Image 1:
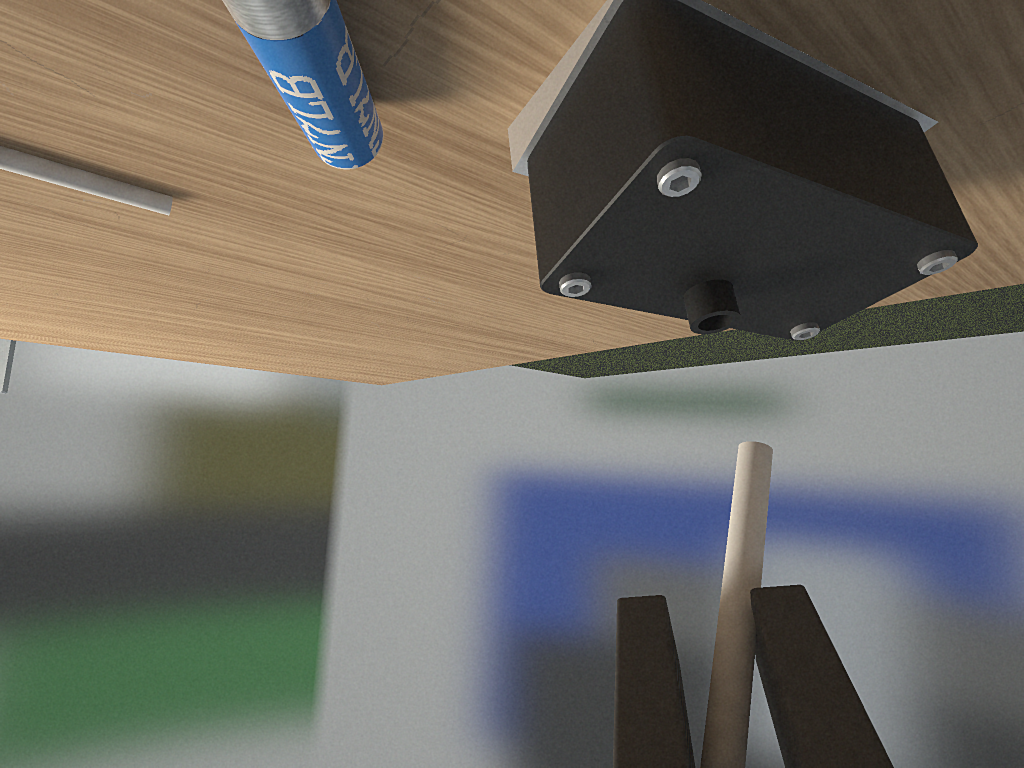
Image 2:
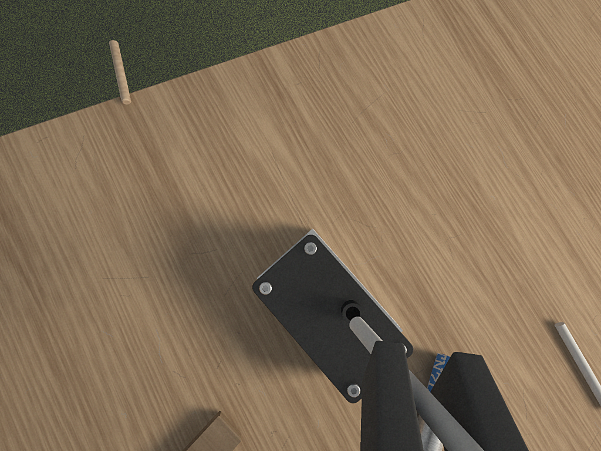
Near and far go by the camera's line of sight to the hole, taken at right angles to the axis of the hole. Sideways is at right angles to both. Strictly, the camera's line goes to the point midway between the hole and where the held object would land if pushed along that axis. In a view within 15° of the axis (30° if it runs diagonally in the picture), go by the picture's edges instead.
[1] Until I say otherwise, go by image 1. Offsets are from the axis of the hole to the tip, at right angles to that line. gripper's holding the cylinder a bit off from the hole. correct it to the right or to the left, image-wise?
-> to the left

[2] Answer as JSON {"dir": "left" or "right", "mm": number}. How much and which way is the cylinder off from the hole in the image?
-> {"dir": "right", "mm": 2}

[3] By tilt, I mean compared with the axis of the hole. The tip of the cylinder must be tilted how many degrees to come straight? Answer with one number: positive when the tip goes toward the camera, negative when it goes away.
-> +14.0°

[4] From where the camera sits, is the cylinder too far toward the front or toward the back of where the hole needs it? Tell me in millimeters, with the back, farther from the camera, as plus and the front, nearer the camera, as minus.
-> +2 mm

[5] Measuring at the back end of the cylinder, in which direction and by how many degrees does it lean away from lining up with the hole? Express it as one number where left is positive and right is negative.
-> +16.7°

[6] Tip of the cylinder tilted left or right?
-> Right
